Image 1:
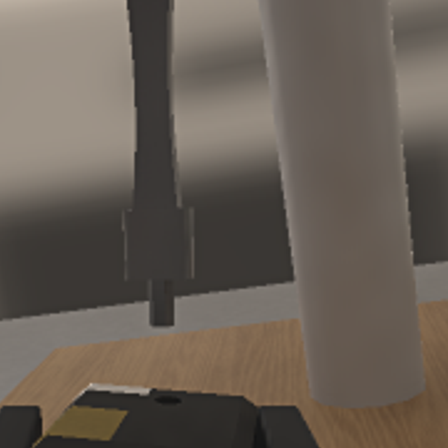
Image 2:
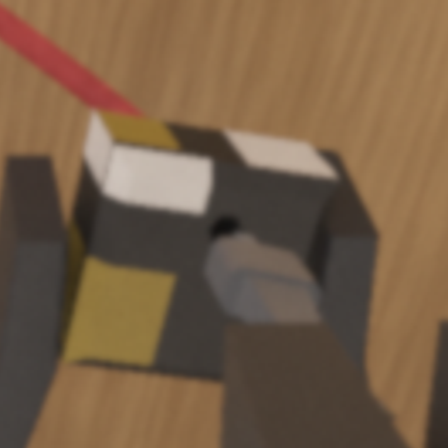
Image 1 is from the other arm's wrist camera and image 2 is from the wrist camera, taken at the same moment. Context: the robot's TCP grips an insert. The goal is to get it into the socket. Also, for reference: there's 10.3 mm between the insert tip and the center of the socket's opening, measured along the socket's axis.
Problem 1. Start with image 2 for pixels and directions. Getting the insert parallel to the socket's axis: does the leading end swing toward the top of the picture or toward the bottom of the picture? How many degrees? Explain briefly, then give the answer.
Leading end at (239, 247)
20 mm back along its center line: (278, 310)
If it were straight, that would be at (291, 325)
The difference has a component of 15.0 px toward the top of the picture
At about 9.53 px/mm, that's 15.0 / 9.53 = 1.6 mm
Its rear end leans asin(1.6 / 20) = 5° that way, so its leading end points toward the bottom of the picture
Final answer: 5 degrees up
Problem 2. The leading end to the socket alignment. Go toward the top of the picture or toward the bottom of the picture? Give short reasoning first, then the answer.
Leading end at (239, 247), socket at (226, 231)
Gap along the axis ≈ 10.3 mm
Pushed straight in, it lands at (217, 213)
Its miss has a component of 18.2 px toward the top of the picture
Scale that way ≈ 8.26 px/mm
Offset = 18.2 / 8.26 = 2.2 mm
Final answer: down
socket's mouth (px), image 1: (168, 400)
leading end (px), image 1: (162, 325)
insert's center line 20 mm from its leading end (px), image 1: (157, 183)
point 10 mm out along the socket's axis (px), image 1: (171, 332)
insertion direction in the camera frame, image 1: [-0.03, 0.98, 0.22]
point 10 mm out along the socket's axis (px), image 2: (248, 264)
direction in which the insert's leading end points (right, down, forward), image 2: [-0.02, -0.43, 0.90]
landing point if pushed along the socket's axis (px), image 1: (159, 395)
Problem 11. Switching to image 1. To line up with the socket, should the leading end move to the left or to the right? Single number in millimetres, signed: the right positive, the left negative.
1.3
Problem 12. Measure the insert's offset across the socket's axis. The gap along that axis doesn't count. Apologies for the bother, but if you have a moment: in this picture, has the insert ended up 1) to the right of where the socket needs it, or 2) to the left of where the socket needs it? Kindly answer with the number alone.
2
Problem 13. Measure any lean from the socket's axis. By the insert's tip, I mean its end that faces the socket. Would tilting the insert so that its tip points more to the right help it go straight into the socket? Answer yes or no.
no
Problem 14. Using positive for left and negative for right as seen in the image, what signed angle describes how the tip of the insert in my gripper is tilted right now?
-4°
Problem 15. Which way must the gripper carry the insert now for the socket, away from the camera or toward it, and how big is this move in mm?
Toward the camera, 2.2 mm.
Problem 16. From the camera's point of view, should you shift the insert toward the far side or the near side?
The near side
